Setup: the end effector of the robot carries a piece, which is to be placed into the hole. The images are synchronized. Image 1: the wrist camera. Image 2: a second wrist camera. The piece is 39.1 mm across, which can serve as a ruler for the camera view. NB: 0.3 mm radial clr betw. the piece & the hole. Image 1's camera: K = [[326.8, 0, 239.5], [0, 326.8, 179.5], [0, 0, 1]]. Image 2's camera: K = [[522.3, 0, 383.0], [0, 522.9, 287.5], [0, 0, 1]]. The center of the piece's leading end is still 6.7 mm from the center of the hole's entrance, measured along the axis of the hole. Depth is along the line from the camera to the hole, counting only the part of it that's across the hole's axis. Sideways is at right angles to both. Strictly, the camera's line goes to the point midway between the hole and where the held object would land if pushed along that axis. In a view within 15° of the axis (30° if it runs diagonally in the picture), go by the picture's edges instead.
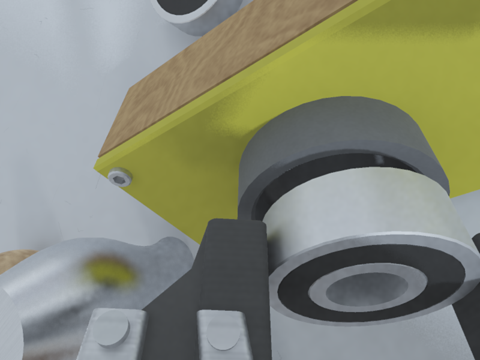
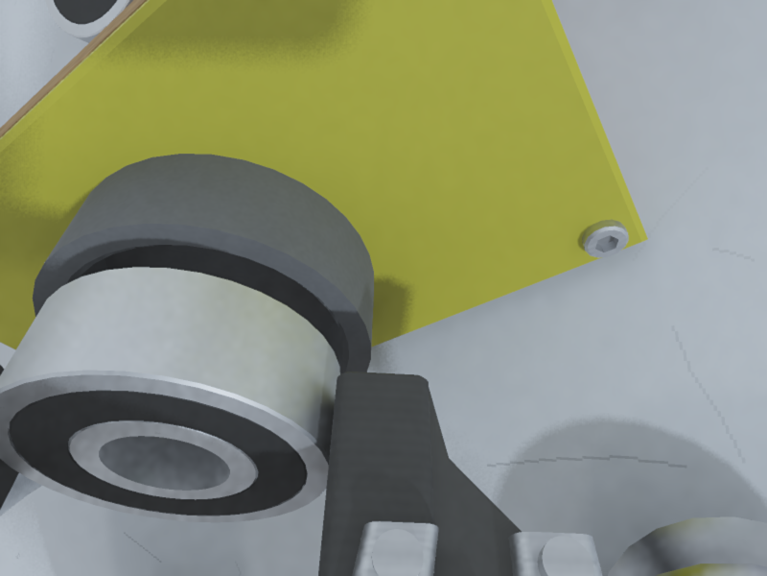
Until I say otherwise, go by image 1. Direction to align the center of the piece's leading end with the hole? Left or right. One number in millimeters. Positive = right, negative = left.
-2.1

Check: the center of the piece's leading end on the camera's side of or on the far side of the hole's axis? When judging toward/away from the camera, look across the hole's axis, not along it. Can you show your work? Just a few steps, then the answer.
Image 1: leading end at [351, 230], hole at [337, 216]
Image 2: leading end at [196, 369], hole at [210, 347]
Let g be the gap along the axis, d the offset away from image 1's camera, and s the offset to the right in image 1
s ≈ 2.1 mm
In image 1 it looks 3.4 mm out along the axis: 0.82 g + 0.57 d - 0.01 s = 3.4
In image 2 it looks -1.0 mm across the axis (right is positive): 0.69 d + 0.73 s = -1.0
Solving: g = 6.7 mm, d = -3.7 mm
Final answer: camera's side
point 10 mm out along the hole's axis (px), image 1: [346, 254]
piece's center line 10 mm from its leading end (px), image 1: [361, 274]
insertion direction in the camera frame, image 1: [0.02, -0.74, 0.68]
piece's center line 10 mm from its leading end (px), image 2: [174, 438]
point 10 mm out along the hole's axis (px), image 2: [192, 406]
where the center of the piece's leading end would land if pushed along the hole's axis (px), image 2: [208, 330]
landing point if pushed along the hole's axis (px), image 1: [344, 206]

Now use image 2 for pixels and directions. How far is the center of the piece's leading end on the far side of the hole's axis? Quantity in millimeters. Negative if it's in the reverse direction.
-4.1
